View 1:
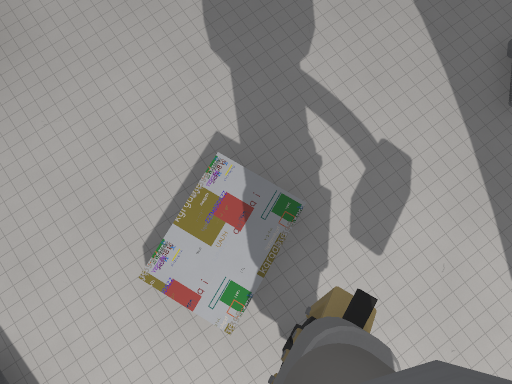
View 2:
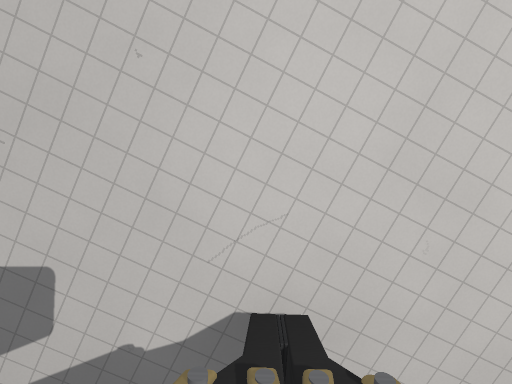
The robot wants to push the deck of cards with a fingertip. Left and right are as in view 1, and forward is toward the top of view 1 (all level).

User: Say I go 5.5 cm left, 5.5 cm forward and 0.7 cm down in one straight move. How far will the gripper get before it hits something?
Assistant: About 3.4 cm
